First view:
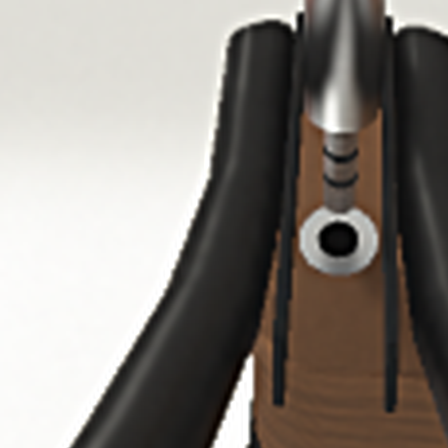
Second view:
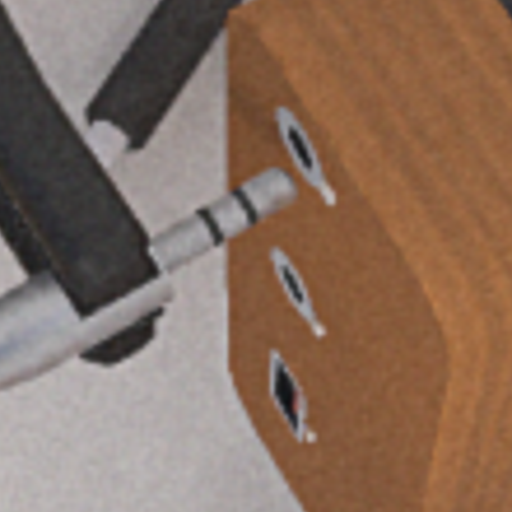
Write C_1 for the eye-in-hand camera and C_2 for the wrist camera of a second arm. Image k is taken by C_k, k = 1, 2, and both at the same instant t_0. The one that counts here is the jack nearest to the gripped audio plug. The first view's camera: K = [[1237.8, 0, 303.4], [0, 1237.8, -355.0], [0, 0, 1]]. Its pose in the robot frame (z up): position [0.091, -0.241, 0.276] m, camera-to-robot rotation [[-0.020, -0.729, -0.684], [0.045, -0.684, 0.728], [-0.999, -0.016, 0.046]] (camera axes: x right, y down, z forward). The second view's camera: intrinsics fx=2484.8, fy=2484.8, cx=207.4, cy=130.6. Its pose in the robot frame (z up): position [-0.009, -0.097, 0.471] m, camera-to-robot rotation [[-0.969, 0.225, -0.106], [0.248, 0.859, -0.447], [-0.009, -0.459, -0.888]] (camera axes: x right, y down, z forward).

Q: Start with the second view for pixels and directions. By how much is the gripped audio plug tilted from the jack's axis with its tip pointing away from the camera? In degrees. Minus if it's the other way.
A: 0

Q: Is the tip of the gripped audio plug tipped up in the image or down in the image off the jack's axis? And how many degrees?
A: Up, 3°

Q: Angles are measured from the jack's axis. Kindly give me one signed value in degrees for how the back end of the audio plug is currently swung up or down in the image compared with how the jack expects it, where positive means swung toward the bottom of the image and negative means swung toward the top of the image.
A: +3°
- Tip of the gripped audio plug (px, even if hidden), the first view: x=339, y=203
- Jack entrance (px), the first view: x=338, y=239
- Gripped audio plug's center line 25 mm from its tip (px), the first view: x=344, y=15
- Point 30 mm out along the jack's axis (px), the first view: x=340, y=22
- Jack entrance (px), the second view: x=300, y=147
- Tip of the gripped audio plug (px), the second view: x=289, y=181
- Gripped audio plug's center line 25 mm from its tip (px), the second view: x=39, y=324
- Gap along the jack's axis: 0.0025 m
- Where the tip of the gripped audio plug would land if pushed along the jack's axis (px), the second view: x=313, y=168
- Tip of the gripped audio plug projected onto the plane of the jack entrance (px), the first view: x=339, y=219
